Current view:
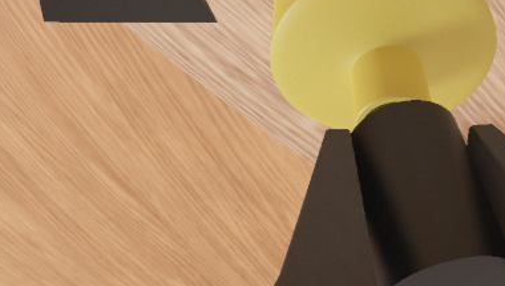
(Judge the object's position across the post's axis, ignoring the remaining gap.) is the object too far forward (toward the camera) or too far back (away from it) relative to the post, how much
too far forward, 8.9 mm
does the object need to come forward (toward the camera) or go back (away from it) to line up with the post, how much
back, 8.9 mm
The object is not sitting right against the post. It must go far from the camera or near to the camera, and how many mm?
Far from the camera, by 8.9 mm.
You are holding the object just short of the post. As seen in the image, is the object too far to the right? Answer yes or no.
Yes
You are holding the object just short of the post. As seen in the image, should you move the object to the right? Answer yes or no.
No
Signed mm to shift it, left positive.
0.9 mm
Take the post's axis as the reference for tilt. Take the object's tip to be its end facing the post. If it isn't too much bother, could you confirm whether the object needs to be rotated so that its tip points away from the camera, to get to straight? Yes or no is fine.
No
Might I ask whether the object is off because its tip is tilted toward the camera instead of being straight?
No
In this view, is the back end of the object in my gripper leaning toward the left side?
No
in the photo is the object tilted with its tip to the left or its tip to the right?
left
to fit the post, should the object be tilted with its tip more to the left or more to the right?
right
